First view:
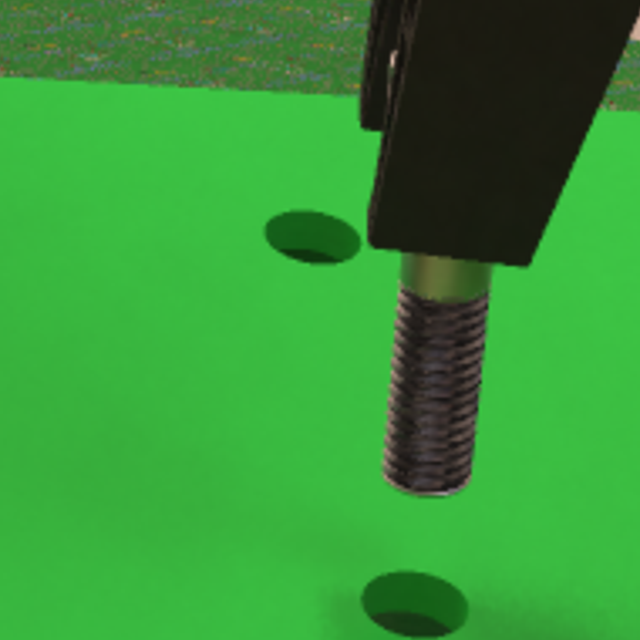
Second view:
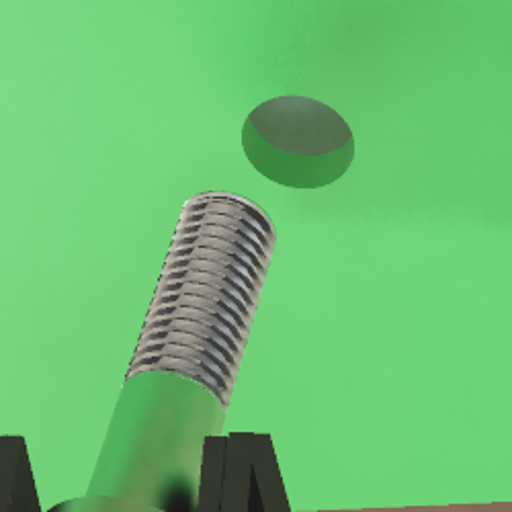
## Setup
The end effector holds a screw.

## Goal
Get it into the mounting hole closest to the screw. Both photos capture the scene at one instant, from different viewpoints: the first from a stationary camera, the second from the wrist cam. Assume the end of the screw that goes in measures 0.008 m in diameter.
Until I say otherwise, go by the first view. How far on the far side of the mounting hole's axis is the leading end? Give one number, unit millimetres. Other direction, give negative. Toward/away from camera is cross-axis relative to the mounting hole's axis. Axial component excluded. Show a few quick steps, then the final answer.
The first view: leading end at [426, 477], mounting hole at [415, 604]
The second view: leading end at [229, 225], mounting hole at [298, 143]
Let g be the gap along the axis, d the offset away from the first view's camera, and s the offset to the right in the first view
s ≈ -1.3 mm
In the first view it looks 11.1 mm out along the axis: 0.79 g + 0.61 d = 11.1
In the second view it looks -4.5 mm across the axis (right is positive): -1.0 d + 0.01 s = -4.5
Solving: g = 10.6 mm, d = 4.5 mm
Answer: 4.5
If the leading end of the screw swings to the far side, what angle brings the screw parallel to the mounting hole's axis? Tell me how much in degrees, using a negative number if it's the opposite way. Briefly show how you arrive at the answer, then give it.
If it were straight, the screw would be seen about 54° from end-on
It's seen about 60° from end-on
Its tail end leans 60 - 54 = 6° to the far side, so its leading end points to the near side
Answer: 6
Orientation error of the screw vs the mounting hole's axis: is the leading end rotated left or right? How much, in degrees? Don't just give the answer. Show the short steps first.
Leading end at [426, 477]
20 mm back along its center line: [445, 276]
If it were straight, that would be at [464, 291]
The difference has a component of 21.3 px left
At about 11.98 px/mm, that's 21.3 / 11.98 = 1.8 mm
Its tail end leans asin(1.8 / 20) = 5° that way, so its leading end points right
Answer: right, 5°
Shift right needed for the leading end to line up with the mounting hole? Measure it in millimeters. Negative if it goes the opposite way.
1.3
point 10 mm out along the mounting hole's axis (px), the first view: [433, 515]
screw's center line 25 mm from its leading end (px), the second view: [155, 461]
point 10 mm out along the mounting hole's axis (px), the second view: [287, 218]
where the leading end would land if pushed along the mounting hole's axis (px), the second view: [243, 145]
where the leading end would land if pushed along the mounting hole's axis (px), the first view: [406, 571]
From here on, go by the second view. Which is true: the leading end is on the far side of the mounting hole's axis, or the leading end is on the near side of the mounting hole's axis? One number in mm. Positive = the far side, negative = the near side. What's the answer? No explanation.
1.4
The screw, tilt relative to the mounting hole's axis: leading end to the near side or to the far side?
near side
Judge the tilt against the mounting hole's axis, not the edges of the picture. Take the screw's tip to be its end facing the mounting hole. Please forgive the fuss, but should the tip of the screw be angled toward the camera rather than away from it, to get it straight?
No
